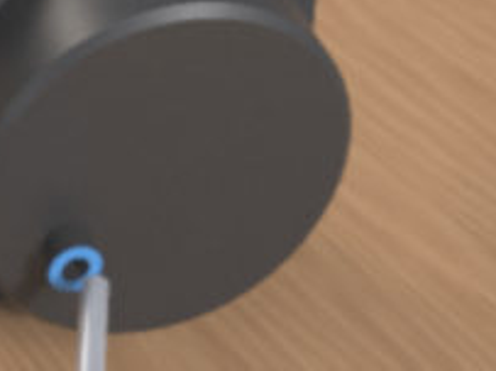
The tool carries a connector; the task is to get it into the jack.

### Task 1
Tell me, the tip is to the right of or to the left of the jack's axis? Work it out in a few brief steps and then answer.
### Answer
Tip at [94, 280], jack at [75, 269]
Gap along the axis ≈ 4.4 mm
Pushed straight in, it lands at [87, 258]
Its miss has a component of 14.7 px right
Scale that way ≈ 7.0 px/mm
Offset = 14.7 / 7.0 = 2.1 mm
Final answer: Right

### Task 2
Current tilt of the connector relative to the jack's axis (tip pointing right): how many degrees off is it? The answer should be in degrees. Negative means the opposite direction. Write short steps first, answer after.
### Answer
Tip at [94, 280]
10 mm back along its center line: [91, 346]
If it were straight, that would be at [113, 335]
The difference has a component of 24.6 px left
At about 7.47 px/mm, that's 24.6 / 7.47 = 3.3 mm
Its back end leans asin(3.3 / 10) = 19° that way, so its tip points right
Final answer: 19

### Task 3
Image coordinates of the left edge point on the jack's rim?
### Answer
[61, 275]

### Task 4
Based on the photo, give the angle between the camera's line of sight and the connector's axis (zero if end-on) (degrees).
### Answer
55°

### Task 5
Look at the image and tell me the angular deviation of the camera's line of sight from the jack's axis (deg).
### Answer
47°
